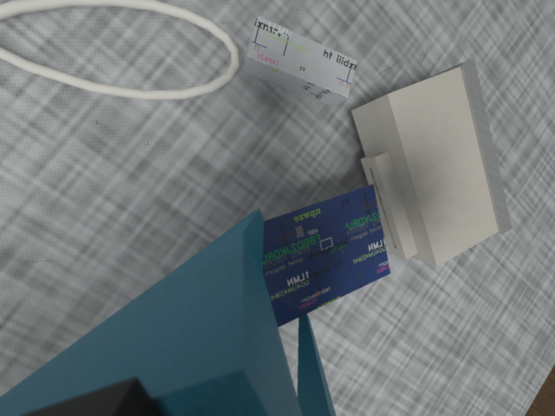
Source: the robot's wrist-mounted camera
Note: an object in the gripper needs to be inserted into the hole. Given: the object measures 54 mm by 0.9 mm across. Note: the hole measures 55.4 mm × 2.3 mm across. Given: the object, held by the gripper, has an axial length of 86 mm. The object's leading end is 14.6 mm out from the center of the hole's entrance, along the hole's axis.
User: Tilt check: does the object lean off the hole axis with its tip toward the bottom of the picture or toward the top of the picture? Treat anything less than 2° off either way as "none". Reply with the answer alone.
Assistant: Down
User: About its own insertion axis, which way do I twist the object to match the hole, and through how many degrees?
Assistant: Counterclockwise, through 1.9 degrees.
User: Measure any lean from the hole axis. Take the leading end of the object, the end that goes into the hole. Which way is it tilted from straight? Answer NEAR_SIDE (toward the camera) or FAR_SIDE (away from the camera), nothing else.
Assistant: FAR_SIDE
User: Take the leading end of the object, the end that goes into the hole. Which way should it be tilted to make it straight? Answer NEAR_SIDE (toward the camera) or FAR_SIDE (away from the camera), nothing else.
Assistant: NEAR_SIDE
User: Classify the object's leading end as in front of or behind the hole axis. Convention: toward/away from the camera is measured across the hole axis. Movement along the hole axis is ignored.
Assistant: In front
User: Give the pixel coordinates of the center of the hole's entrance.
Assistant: (383, 209)
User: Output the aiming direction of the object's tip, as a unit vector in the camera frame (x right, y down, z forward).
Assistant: [0.91, -0.30, 0.29]
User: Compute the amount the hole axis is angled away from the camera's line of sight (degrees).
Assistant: 58.4°
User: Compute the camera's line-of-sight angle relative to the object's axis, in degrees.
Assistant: 54.4°
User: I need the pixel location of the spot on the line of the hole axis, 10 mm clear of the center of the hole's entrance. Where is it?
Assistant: (370, 215)
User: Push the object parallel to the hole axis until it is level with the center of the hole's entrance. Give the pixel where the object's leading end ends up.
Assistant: (402, 219)
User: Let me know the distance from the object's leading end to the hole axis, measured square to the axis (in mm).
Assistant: 15.8 mm
